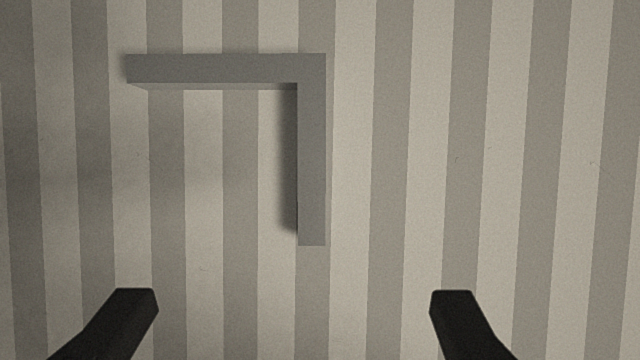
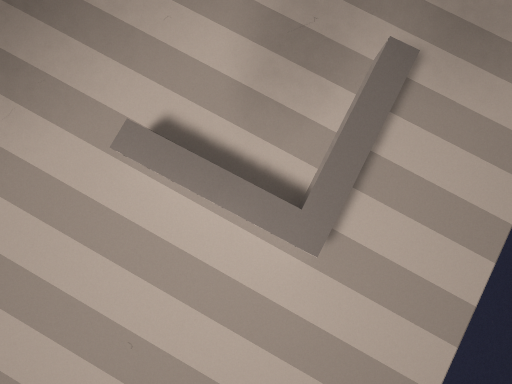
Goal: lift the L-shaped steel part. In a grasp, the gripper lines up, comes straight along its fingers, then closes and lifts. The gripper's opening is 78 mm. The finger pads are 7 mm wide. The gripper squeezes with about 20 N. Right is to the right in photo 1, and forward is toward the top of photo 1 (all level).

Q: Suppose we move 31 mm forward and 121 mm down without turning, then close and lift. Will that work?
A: No
